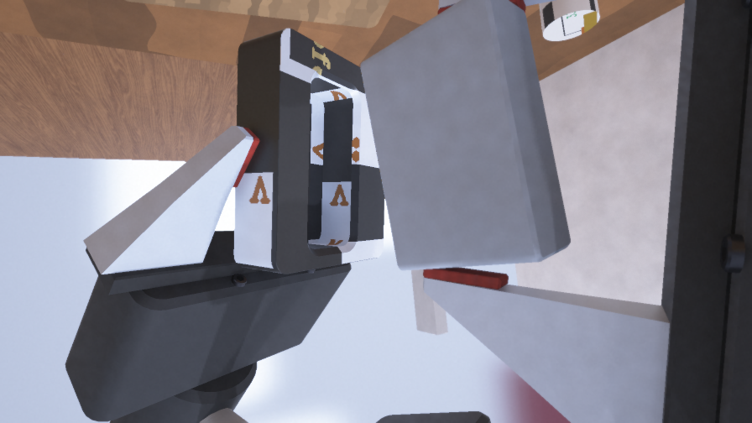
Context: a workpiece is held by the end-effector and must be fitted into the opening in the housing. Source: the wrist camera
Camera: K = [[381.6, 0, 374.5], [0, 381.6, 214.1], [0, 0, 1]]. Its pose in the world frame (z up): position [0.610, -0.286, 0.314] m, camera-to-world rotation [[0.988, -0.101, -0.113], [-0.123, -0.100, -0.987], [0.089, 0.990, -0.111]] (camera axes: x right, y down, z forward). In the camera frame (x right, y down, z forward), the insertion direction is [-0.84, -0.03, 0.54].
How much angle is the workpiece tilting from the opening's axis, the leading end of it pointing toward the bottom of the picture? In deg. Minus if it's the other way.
12

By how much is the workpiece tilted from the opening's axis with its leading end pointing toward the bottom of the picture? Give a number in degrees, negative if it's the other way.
12

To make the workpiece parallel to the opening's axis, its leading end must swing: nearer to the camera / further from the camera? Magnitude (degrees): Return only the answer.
10° nearer

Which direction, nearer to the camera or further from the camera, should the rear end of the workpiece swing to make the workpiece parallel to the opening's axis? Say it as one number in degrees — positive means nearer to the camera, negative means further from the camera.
-10

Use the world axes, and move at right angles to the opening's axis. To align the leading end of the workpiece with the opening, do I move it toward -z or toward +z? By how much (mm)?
3 mm -z

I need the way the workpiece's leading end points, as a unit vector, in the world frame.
[-0.79, -0.61, 0.01]

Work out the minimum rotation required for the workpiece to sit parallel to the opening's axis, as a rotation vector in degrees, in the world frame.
[6, -8, -12]

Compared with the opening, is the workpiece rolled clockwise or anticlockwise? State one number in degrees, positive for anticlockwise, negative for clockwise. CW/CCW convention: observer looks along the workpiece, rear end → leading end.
6

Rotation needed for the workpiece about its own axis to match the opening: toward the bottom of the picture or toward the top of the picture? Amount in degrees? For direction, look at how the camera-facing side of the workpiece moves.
6° up

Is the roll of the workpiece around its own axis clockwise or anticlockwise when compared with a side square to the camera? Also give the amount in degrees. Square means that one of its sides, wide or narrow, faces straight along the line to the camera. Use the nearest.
10° clockwise

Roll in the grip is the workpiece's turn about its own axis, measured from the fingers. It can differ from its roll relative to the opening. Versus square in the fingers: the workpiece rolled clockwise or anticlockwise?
Anticlockwise

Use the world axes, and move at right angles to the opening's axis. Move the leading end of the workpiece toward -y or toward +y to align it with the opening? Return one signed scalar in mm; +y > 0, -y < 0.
-14

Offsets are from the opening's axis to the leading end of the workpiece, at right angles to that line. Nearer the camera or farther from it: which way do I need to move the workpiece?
Farther from it.

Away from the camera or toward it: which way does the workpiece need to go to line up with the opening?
away

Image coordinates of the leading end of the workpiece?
[401, 165]

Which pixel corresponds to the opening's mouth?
[336, 166]

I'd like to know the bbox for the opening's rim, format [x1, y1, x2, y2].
[311, 72, 358, 250]

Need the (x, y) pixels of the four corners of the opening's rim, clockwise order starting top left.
[315, 72], [358, 92], [354, 245], [311, 250]

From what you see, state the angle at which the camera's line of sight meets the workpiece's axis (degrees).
52

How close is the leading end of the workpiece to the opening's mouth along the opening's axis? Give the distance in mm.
33 mm

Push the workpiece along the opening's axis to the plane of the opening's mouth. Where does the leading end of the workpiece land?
[300, 169]

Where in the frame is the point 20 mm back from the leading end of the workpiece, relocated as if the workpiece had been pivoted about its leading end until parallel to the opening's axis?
[484, 162]
